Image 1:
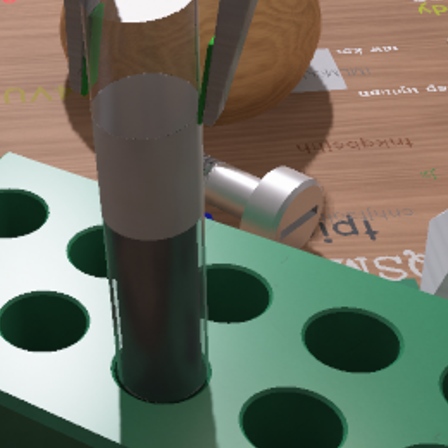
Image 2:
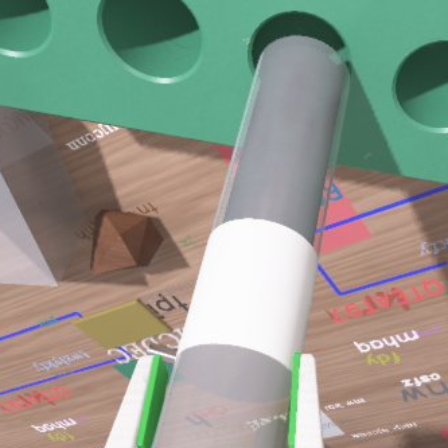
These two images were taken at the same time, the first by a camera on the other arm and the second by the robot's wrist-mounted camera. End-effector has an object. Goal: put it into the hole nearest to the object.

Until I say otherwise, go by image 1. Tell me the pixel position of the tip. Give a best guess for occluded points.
(163, 371)
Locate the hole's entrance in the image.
(160, 369)
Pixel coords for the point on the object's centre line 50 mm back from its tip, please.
(149, 167)
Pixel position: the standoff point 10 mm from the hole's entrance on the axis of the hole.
(162, 329)
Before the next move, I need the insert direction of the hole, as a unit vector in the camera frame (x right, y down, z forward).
[0.08, 0.77, 0.63]
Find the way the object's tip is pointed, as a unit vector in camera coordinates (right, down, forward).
[0.18, 0.71, 0.68]
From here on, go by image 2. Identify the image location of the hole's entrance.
(299, 62)
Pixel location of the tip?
(304, 73)
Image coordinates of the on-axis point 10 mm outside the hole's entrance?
(293, 95)
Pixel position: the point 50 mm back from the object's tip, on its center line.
(253, 300)
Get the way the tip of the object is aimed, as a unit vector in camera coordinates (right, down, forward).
[0.12, -0.87, 0.48]
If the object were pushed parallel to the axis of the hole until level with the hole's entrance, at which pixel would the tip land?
(305, 70)
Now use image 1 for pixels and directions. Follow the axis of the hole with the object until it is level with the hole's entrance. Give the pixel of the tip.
(162, 375)
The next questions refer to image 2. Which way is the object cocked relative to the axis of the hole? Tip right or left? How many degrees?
right, 1°
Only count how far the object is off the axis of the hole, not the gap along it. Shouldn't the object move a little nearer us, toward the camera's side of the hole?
Yes
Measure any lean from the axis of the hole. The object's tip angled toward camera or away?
toward
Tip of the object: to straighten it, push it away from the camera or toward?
Away
